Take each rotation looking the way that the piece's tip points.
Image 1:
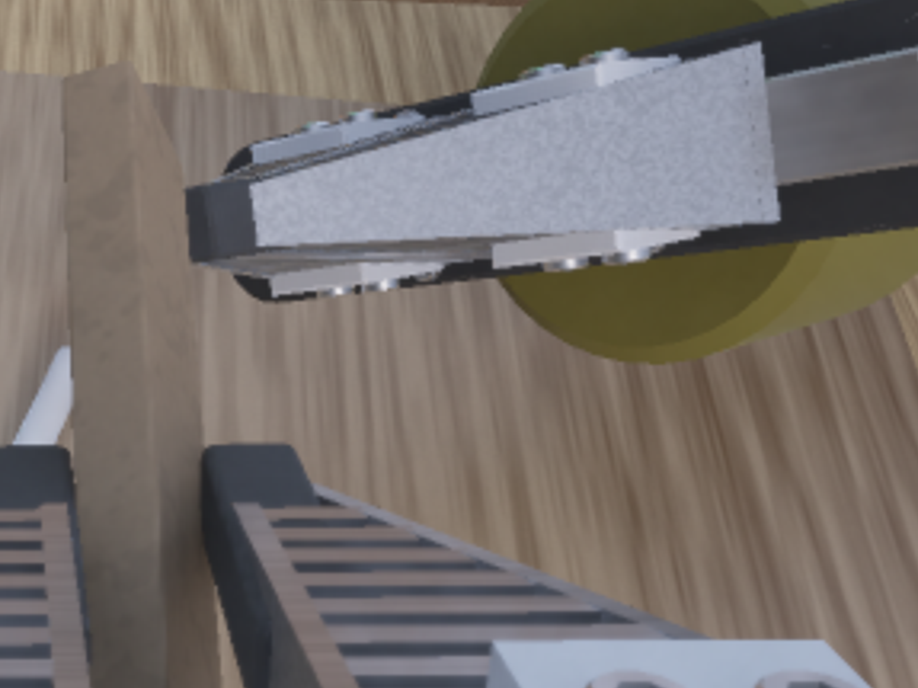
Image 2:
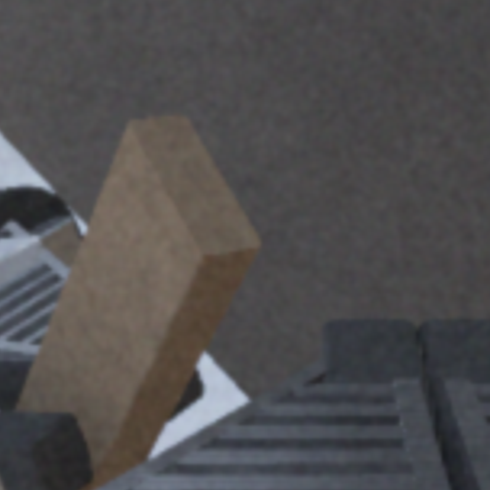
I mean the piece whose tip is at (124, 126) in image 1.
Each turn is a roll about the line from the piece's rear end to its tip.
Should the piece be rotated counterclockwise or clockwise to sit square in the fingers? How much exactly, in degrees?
Clockwise, 21°

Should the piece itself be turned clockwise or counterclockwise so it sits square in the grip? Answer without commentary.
Clockwise

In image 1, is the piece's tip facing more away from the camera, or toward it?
Away
